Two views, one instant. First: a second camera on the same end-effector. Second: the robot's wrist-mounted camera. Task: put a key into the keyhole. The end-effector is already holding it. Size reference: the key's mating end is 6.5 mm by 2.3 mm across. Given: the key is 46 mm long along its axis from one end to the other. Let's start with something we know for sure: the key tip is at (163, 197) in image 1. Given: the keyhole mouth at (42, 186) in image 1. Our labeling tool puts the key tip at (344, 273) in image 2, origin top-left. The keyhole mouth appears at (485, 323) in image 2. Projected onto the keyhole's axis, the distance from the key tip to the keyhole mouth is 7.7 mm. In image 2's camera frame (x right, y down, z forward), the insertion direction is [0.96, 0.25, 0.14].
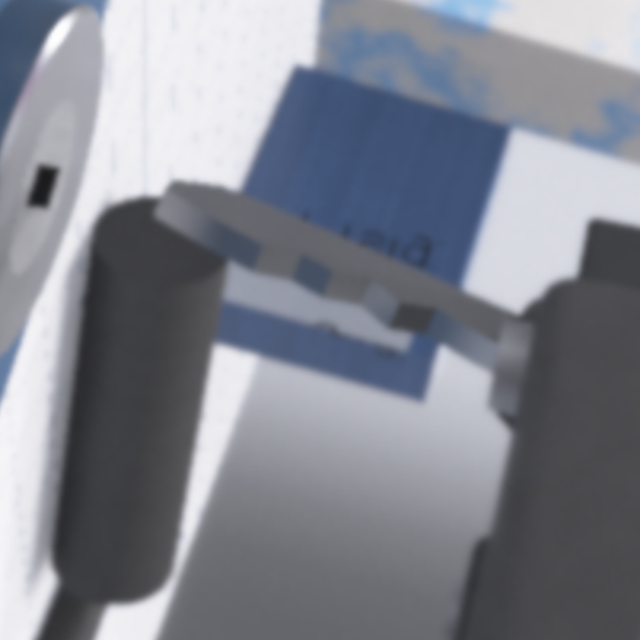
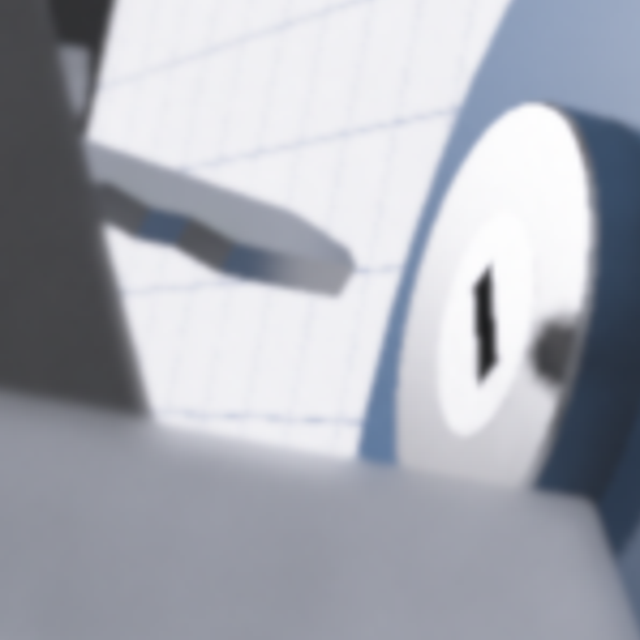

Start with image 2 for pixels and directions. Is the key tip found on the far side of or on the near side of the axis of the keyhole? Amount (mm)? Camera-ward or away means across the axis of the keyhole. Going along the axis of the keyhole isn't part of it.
far side, 2.6 mm
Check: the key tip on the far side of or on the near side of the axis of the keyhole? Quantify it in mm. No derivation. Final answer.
far side, 2.6 mm
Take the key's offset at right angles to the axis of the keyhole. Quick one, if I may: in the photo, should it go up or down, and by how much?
Down, 0.8 mm
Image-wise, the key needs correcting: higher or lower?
Lower
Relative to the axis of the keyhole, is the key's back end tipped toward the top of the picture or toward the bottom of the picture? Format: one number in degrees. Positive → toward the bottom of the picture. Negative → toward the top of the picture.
-5
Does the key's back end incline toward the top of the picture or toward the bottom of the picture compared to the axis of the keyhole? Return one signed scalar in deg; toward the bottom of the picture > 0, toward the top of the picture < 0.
-5
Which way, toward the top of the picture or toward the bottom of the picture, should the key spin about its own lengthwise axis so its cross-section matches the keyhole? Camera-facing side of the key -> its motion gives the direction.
down
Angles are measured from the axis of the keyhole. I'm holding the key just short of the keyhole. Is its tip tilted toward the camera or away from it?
Away from the camera.
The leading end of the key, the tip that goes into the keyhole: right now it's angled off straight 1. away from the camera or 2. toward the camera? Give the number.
1
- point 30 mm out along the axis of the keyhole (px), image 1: (464, 307)
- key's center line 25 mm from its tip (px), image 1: (491, 339)
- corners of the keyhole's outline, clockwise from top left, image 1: (37, 162), (60, 167), (47, 209), (24, 206)
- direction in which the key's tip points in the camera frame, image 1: [-0.91, -0.40, -0.08]
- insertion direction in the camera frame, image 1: [-0.96, -0.28, -0.08]
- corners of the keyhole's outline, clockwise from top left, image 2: (494, 255), (500, 363), (477, 392), (471, 284)
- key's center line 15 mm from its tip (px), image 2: (104, 190)
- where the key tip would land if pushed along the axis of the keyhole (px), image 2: (472, 305)
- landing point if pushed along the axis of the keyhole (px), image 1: (56, 166)
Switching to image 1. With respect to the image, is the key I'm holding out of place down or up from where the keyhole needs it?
up
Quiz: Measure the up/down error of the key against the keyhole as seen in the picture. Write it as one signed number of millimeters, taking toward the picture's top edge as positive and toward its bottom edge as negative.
+1.6 mm
